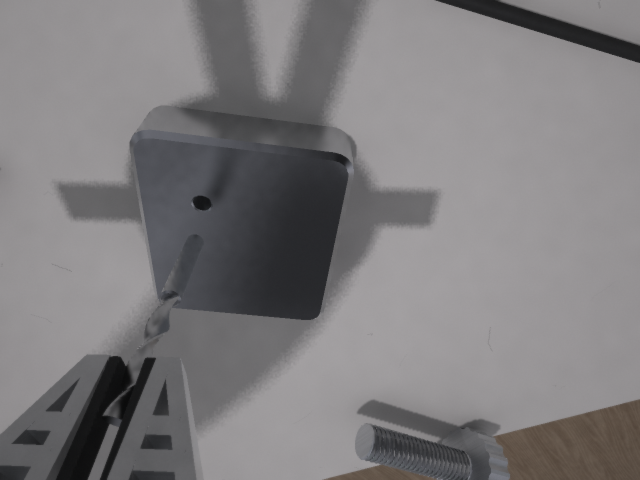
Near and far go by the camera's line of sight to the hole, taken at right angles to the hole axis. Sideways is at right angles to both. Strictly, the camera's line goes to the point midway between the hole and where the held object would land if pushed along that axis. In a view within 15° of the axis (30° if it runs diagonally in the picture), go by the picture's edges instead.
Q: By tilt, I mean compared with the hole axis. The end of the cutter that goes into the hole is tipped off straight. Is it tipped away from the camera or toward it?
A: away
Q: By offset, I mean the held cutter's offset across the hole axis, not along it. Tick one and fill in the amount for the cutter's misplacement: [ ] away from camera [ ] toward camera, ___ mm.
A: Away from camera, 5.1 mm
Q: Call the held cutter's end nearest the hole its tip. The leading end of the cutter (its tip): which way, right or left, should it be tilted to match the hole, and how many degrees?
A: Left, 3°
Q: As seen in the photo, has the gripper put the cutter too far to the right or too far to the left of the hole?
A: It has put it too far to the right.
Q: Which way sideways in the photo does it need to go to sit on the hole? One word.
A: left
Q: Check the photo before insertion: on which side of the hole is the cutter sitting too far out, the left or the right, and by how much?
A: The right, 2.0 mm
